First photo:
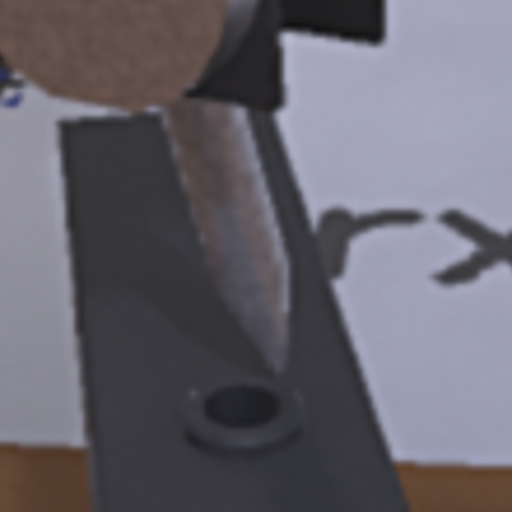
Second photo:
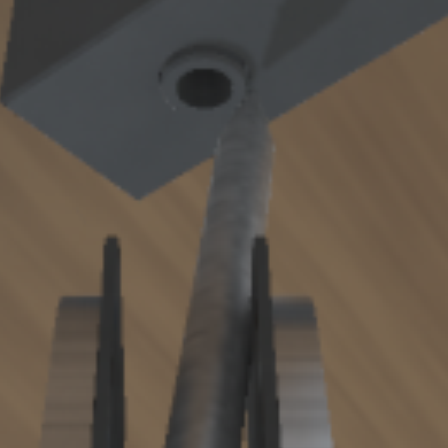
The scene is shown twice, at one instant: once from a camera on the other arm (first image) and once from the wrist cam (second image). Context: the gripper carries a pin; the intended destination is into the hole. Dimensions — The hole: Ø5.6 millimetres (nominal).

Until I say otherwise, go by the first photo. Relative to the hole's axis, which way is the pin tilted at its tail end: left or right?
Left

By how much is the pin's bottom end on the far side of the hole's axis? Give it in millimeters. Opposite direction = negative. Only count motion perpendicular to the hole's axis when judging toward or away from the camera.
4

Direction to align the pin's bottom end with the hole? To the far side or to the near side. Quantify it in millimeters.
Near side, 4 mm
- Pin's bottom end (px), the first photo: (279, 370)
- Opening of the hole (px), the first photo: (242, 406)
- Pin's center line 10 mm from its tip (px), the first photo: (244, 253)
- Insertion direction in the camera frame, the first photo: [0.07, 0.82, 0.57]
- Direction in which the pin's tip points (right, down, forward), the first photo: [0.29, 0.78, 0.55]
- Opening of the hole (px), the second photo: (204, 88)
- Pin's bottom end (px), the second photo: (254, 91)
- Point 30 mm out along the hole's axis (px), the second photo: (208, 388)
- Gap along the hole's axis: 0 mm
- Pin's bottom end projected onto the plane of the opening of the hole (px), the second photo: (253, 88)
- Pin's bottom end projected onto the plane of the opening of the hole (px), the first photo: (279, 375)
